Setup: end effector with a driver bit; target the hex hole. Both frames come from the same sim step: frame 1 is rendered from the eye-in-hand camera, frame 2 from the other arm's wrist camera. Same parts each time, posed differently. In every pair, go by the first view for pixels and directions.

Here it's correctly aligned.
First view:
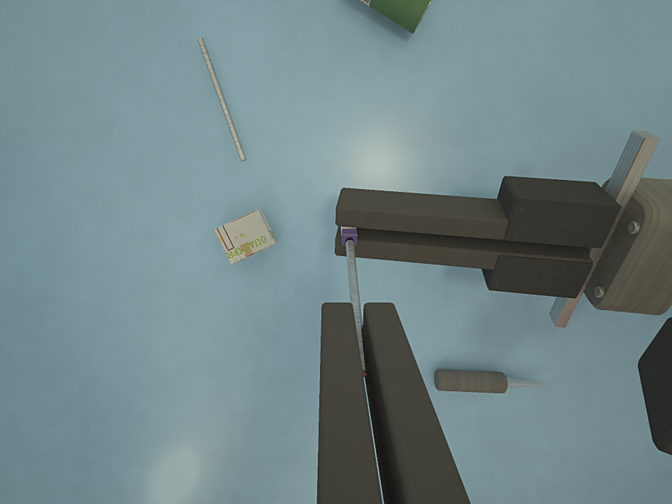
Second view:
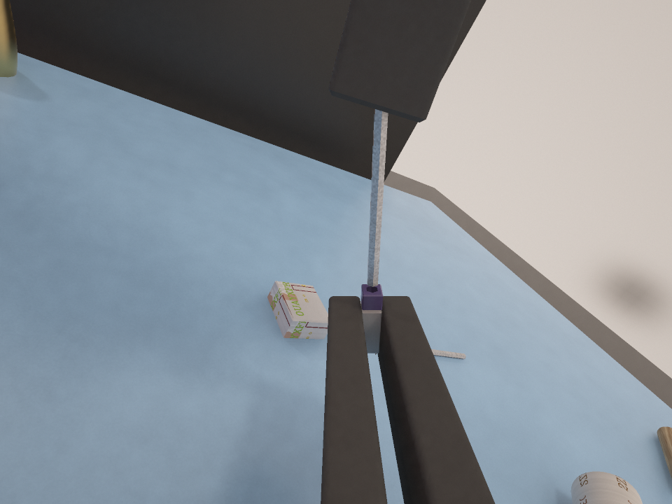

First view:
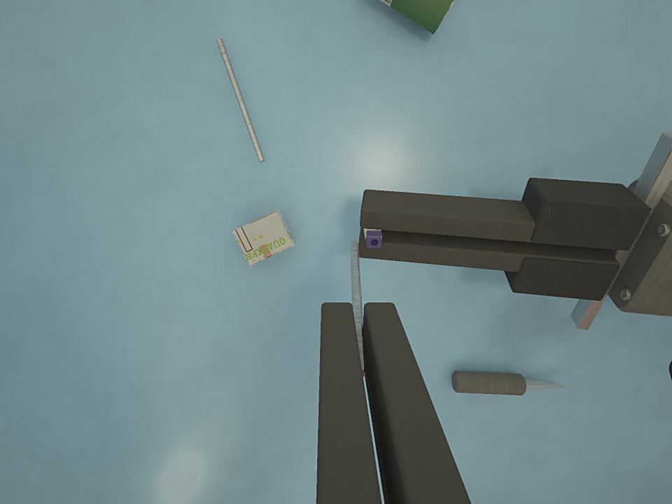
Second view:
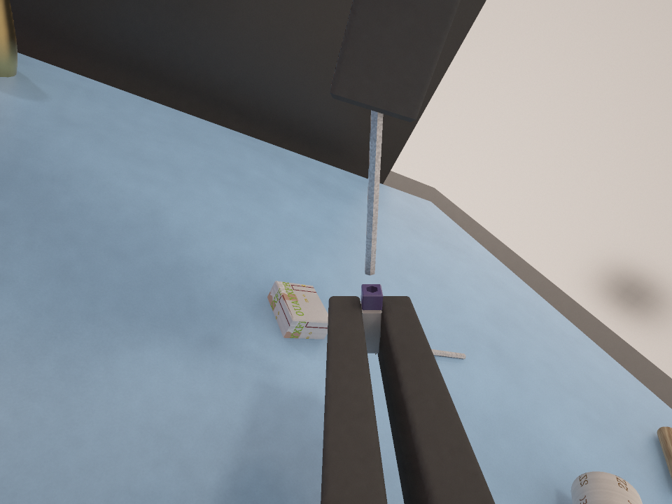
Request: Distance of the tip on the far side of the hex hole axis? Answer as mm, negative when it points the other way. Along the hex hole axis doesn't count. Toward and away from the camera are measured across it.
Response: -2
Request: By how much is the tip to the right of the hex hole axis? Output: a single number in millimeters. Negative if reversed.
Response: -9
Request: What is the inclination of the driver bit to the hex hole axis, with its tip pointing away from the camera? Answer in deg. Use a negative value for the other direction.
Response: 0
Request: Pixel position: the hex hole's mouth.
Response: (374, 242)
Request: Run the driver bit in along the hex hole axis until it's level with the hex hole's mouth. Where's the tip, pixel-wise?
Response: (353, 242)
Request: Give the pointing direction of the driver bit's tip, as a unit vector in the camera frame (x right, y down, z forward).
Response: [0.01, -0.56, 0.83]

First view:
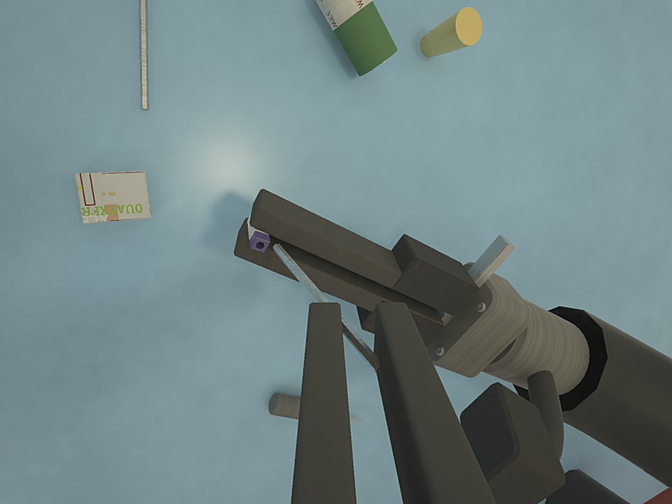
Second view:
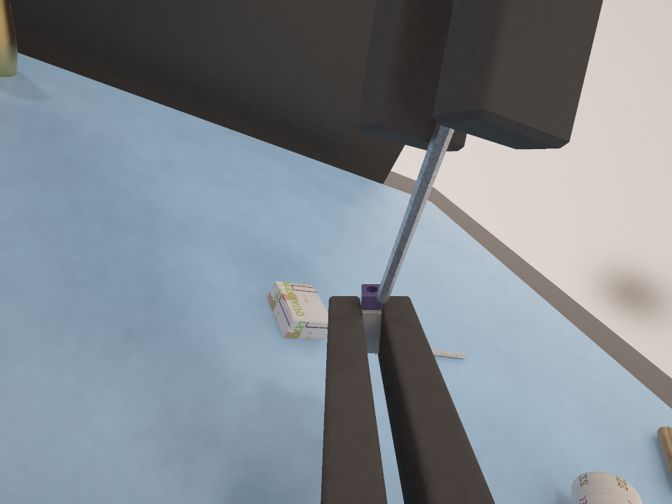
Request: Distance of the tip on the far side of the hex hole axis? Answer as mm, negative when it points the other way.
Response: 2
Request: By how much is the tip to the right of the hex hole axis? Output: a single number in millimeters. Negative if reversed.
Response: 7
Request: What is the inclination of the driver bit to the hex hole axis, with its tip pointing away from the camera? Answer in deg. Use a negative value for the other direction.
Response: -3
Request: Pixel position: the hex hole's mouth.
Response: (260, 245)
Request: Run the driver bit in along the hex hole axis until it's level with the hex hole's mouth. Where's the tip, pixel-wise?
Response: (276, 245)
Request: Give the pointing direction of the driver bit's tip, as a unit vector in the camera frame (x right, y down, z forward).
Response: [-0.54, -0.53, 0.66]
